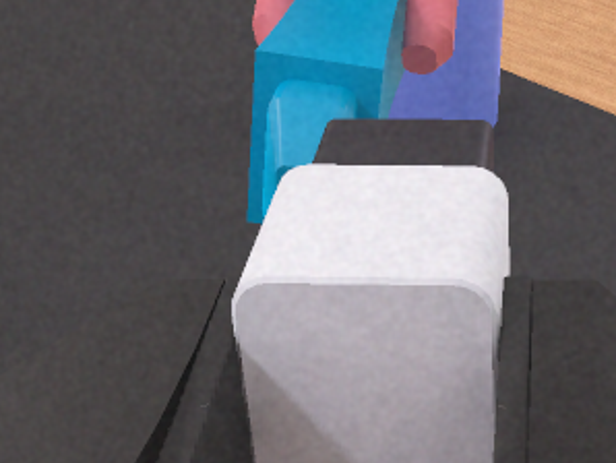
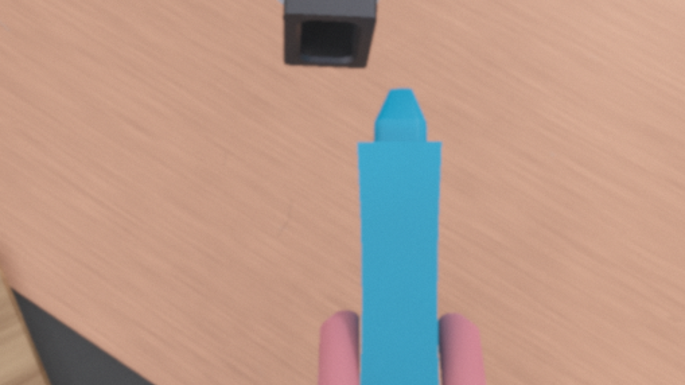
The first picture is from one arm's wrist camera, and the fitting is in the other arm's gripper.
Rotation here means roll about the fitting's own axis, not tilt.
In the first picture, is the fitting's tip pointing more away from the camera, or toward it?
Toward
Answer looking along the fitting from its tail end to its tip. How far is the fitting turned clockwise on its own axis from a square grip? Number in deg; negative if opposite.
-6
